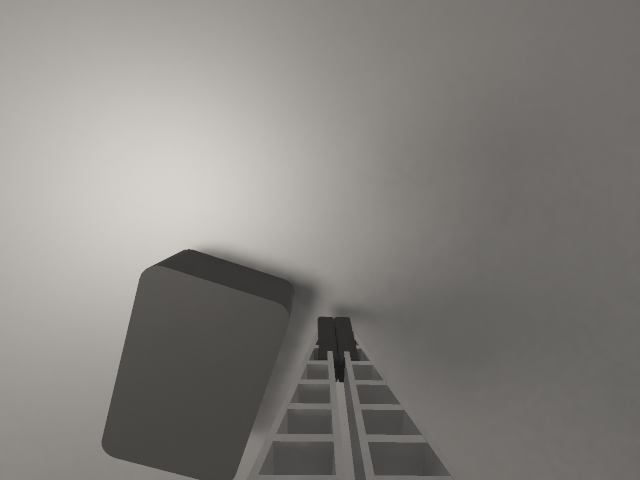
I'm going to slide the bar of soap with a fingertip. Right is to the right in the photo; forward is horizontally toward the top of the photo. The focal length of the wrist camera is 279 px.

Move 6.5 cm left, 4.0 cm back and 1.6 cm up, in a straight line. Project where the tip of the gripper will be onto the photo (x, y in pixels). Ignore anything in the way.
(176, 436)

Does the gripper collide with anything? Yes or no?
Yes

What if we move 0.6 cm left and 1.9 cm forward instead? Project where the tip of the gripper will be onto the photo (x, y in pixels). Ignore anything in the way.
(320, 286)
